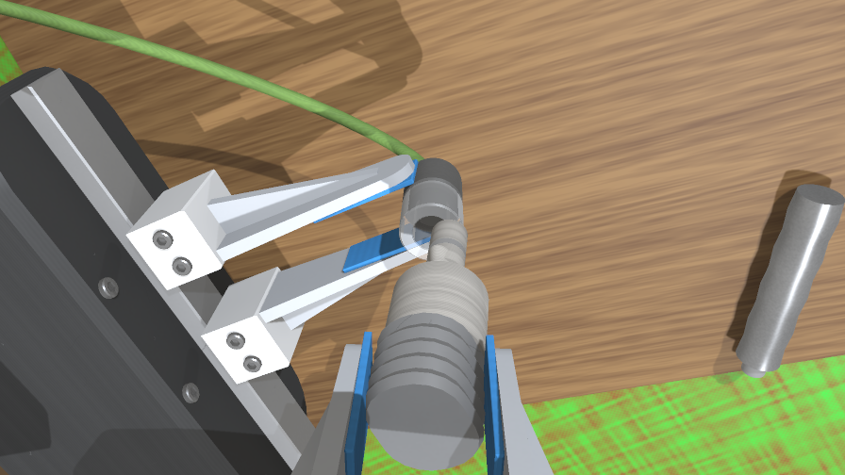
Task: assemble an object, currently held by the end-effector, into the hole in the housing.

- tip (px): [449, 233]
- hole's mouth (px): [431, 233]
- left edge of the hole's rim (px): [412, 233]
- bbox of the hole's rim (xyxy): [412, 216, 449, 249]
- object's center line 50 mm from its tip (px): [425, 411]
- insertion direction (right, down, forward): [0.03, -0.47, 0.88]
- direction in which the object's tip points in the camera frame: [0.11, -0.55, 0.83]
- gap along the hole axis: 3.2 mm
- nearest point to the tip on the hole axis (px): [431, 240]
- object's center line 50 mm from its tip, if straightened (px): [450, 388]
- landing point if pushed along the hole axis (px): [449, 226]
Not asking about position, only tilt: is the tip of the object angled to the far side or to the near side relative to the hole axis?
near side
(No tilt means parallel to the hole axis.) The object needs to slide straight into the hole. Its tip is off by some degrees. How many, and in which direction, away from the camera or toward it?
5.5 degrees, toward the camera.
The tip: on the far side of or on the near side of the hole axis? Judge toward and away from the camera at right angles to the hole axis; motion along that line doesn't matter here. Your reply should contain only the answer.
near side
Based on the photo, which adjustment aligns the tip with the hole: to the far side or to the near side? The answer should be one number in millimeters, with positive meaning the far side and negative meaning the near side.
1.7
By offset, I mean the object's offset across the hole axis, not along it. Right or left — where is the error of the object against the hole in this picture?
Right
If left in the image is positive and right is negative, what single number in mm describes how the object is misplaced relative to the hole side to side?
-3.9 mm
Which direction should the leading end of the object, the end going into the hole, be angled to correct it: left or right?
left
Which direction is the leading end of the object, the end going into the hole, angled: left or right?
right
